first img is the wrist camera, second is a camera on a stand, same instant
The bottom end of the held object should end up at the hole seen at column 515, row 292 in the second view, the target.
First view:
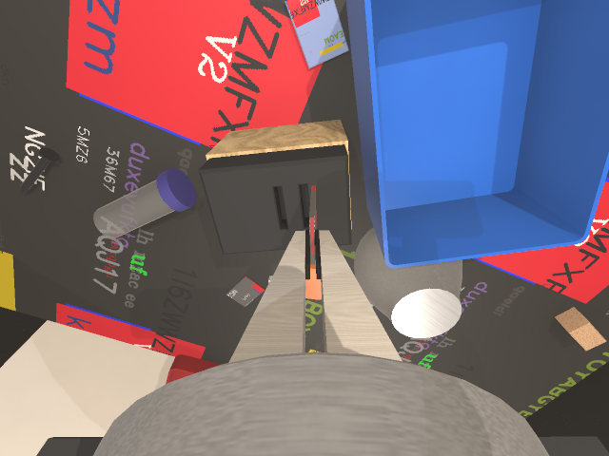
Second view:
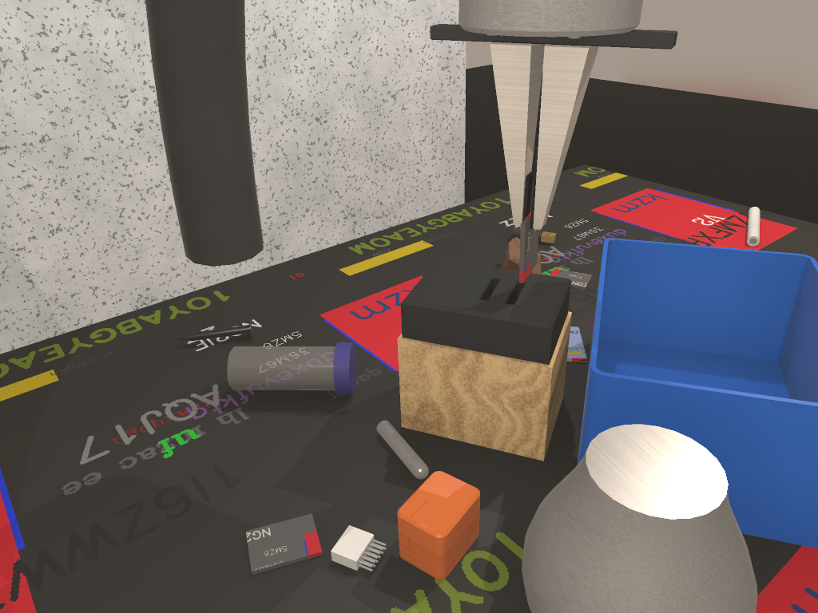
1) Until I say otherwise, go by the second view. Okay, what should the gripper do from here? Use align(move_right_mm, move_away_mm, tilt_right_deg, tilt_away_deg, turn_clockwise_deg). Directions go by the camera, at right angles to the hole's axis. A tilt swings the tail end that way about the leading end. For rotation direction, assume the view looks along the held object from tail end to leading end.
align(-5.9, -3.3, 2, 1, -5)

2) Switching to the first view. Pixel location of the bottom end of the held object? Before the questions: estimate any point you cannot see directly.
[314, 207]

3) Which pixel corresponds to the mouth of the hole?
[305, 207]

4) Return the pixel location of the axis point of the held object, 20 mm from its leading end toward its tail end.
[312, 227]

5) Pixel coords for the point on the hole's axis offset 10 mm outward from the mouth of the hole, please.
[305, 215]

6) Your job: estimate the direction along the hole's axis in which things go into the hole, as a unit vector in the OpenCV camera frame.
[0.03, -0.50, 0.87]

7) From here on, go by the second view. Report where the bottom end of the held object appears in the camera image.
[528, 272]

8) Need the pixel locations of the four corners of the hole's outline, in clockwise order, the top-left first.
[517, 280], [525, 281], [513, 304], [505, 302]

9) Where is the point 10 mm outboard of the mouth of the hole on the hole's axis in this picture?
[516, 274]

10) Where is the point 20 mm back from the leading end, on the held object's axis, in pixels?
[529, 237]

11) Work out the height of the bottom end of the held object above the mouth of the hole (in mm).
10

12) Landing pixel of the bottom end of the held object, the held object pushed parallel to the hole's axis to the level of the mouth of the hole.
[527, 289]

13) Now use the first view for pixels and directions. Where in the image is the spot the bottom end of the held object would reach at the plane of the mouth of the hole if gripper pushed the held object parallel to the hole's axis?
[314, 198]

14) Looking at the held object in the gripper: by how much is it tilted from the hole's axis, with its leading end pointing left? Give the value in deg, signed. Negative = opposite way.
-1
